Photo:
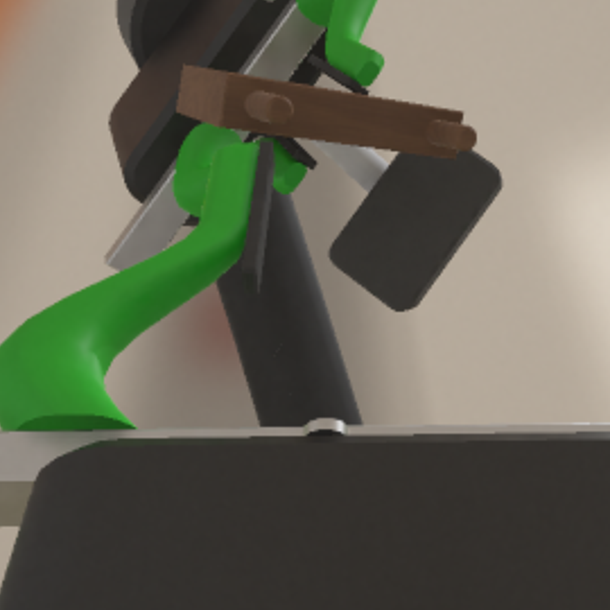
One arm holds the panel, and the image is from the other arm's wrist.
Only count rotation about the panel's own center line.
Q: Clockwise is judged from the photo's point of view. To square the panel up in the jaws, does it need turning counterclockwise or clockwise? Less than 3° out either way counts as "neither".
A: clockwise

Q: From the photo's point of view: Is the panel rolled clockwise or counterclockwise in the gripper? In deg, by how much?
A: 25° counterclockwise

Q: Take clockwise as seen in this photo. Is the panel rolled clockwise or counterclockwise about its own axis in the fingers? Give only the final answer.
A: counterclockwise

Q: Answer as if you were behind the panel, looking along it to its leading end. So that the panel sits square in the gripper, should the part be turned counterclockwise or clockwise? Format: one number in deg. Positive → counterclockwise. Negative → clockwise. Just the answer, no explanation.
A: 25
